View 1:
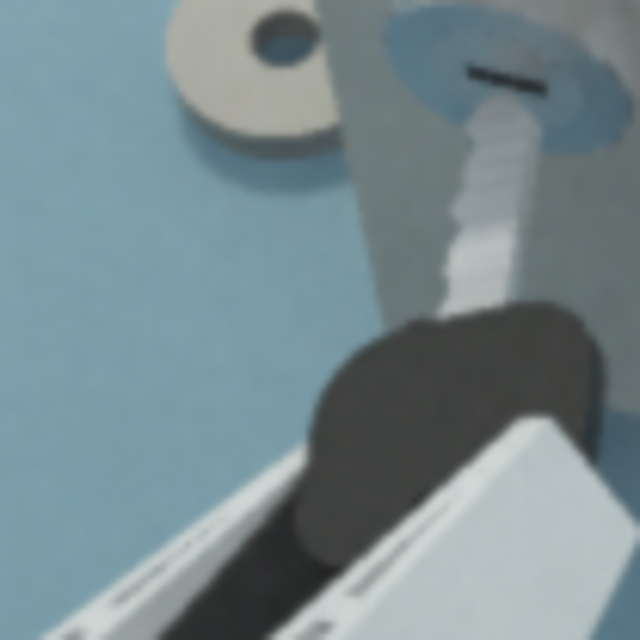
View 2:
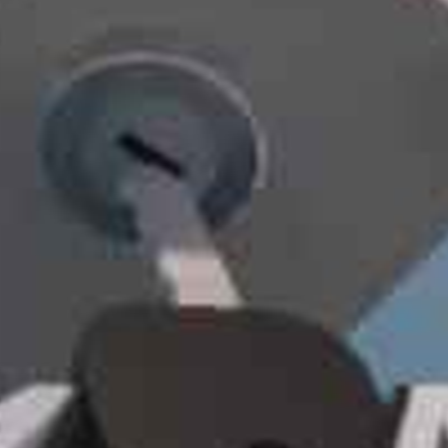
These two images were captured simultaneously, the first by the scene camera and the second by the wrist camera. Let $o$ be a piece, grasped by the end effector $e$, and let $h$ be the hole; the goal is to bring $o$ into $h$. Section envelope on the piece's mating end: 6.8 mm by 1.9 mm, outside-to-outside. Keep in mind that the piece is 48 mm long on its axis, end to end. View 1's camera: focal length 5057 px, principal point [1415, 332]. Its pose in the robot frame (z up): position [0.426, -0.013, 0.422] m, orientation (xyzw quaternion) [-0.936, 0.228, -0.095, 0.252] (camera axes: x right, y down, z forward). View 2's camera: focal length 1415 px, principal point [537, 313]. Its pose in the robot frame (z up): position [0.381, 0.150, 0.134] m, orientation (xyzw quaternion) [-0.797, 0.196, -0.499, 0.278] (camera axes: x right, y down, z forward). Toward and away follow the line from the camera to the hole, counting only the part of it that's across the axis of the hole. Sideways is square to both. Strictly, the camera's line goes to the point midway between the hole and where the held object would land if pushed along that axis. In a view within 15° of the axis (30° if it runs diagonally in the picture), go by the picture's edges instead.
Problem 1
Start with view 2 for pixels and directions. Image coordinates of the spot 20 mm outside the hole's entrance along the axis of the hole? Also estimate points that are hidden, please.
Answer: [137, 274]
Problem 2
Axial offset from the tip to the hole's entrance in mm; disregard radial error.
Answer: 1 mm
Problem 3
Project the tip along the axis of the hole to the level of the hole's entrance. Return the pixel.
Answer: [143, 165]
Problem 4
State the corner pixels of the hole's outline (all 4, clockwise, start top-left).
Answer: [126, 129], [188, 169], [175, 183], [113, 144]
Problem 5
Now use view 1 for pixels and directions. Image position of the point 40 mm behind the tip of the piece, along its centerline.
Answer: [446, 484]
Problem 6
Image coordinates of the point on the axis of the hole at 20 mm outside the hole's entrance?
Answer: [425, 278]
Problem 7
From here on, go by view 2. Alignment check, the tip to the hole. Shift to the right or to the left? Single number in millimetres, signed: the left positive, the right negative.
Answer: -1
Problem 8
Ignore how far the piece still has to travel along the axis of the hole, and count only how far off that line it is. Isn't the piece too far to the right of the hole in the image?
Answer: No
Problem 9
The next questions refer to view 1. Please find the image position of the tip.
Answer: [502, 102]
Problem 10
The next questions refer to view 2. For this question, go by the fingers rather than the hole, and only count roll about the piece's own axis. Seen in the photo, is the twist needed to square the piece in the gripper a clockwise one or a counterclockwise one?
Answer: It's a counterclockwise twist.
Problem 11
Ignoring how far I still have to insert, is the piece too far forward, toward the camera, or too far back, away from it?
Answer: It's too far back.
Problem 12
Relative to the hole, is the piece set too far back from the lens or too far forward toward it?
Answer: Too far back from the lens, 1 mm.
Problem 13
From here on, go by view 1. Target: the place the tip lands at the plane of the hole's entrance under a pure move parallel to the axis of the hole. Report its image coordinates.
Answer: [508, 89]
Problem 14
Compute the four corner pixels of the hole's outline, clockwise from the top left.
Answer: [464, 63], [546, 83], [549, 97], [467, 78]
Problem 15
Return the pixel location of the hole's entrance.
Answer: [507, 80]
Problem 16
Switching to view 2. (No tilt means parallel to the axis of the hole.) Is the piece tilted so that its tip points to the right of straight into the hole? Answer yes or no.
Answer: no
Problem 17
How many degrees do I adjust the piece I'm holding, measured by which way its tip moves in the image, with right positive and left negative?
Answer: 16°
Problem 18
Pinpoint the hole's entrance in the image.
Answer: [151, 157]
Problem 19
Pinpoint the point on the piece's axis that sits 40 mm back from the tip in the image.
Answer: [254, 444]
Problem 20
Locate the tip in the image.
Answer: [142, 173]
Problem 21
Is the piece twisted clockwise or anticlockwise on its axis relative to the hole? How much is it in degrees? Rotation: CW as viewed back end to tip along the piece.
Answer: Anticlockwise, 22 degrees
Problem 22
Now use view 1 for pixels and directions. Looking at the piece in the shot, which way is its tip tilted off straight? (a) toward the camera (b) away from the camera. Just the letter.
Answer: b
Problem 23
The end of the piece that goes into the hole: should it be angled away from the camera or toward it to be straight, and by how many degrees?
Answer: Toward the camera, 12°
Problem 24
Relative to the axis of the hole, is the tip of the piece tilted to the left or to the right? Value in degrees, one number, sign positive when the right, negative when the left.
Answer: -10
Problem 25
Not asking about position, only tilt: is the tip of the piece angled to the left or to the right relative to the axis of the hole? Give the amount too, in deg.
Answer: Left, 10 degrees
